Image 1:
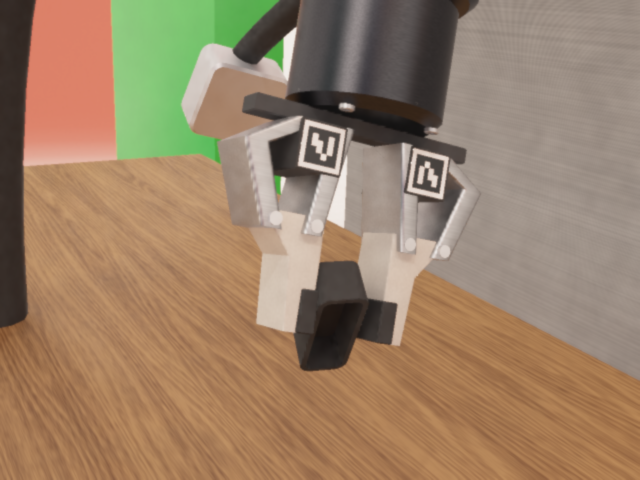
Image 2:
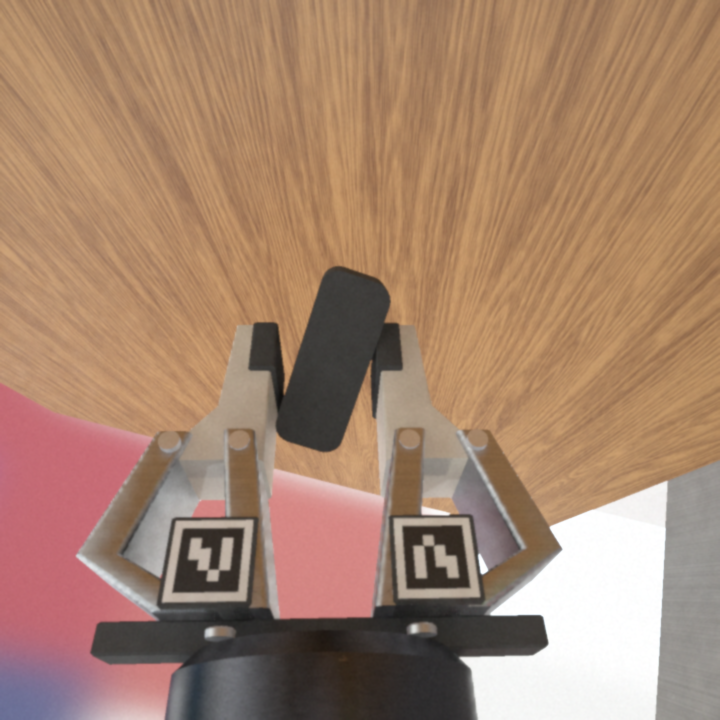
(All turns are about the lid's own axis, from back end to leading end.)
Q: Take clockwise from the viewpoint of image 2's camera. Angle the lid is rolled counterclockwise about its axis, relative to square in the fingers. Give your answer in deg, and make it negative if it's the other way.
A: -18.3
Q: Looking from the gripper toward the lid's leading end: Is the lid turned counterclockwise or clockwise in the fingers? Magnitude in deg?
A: Clockwise, 18.3 degrees
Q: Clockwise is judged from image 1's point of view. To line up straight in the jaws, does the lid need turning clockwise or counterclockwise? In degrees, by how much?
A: Clockwise, 18.3 degrees
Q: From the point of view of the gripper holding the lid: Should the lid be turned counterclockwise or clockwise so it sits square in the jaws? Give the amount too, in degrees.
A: Counterclockwise, 18.3 degrees
